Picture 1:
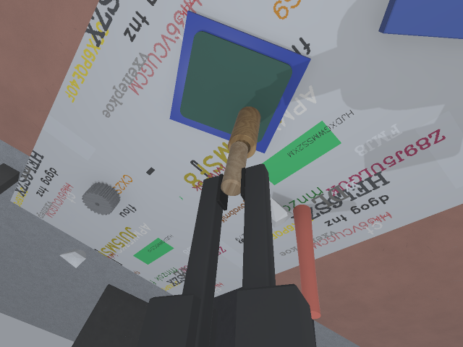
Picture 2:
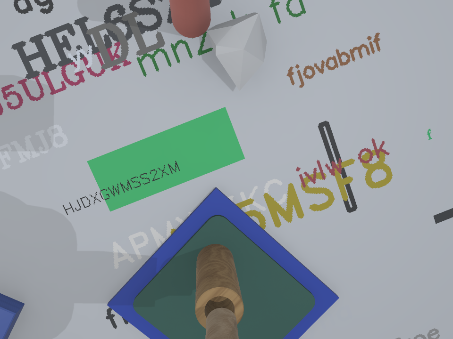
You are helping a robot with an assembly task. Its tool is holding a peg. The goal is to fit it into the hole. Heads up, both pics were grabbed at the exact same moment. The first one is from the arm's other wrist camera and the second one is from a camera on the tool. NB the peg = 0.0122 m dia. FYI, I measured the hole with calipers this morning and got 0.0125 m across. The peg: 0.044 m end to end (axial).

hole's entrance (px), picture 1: (241, 147)
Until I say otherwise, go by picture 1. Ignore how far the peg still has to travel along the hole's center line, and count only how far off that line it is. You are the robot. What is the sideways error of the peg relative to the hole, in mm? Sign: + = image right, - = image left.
-2 mm
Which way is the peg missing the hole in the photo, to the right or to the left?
It's missing it to the left.
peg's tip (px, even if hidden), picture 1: (239, 148)
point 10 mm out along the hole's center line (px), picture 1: (239, 155)
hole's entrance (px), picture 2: (219, 310)
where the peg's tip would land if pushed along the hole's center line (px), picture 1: (240, 145)
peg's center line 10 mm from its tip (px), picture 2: (221, 334)
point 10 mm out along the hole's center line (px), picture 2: (220, 323)
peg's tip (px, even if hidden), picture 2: (221, 320)
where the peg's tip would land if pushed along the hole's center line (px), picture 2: (220, 315)
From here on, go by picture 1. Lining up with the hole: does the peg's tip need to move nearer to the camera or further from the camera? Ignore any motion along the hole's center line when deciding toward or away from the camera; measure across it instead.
further
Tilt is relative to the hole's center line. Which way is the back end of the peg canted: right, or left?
It's canted right.
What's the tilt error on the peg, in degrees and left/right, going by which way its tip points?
2° left
